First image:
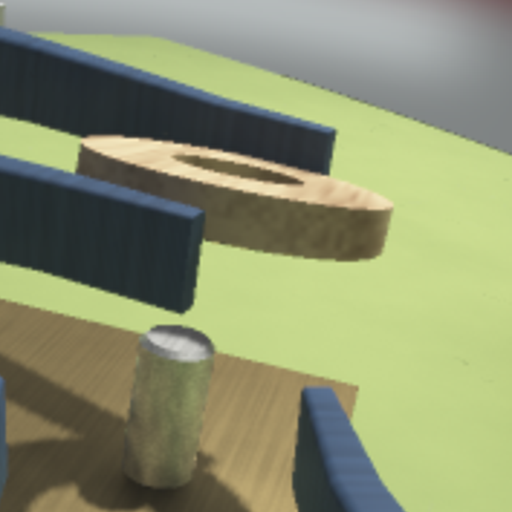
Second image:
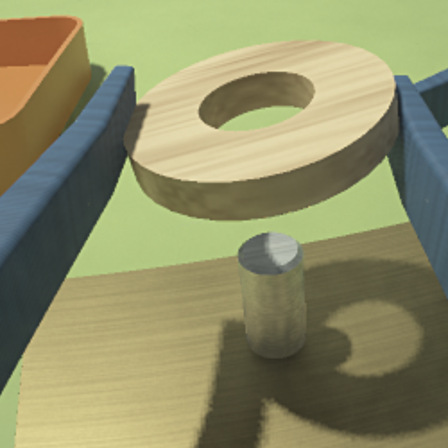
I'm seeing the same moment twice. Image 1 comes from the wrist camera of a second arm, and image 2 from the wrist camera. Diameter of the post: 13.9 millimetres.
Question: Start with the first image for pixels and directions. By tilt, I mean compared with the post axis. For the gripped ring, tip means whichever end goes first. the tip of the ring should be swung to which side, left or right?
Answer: right

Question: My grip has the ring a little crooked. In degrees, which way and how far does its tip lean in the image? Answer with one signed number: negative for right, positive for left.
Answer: 2°

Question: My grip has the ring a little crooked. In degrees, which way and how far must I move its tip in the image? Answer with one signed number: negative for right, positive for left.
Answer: -2°

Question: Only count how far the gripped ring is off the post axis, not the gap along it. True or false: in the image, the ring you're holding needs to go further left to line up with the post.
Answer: True

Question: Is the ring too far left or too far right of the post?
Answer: right

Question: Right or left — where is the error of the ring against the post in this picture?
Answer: Right

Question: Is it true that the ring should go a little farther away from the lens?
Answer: Yes

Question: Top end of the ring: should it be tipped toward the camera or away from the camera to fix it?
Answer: toward
